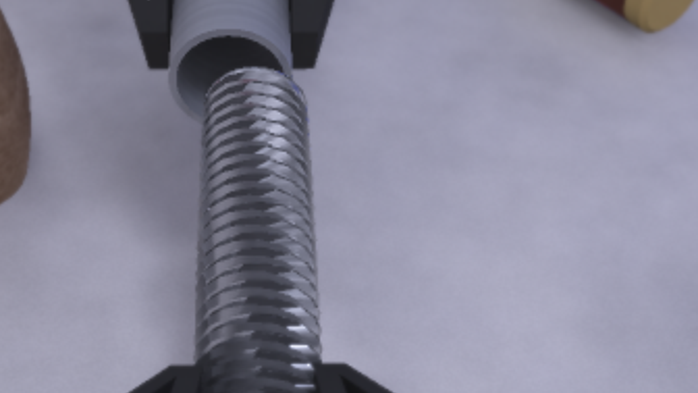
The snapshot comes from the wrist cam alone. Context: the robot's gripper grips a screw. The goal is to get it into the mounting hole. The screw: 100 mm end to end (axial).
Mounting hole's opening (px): (230, 82)
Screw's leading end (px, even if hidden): (254, 107)
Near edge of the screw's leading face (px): (255, 67)
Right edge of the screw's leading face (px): (303, 108)
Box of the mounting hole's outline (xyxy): [176, 36, 284, 124]
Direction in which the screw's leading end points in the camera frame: [-0.03, -0.84, 0.54]
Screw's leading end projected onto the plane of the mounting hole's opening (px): (254, 86)

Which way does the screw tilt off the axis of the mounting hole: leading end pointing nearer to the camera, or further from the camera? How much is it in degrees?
0°

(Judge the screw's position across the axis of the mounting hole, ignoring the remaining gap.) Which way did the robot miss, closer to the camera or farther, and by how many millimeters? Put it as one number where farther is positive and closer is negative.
+1 mm

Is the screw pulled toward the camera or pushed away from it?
pushed

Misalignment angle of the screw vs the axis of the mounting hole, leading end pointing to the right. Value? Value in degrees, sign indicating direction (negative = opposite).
0
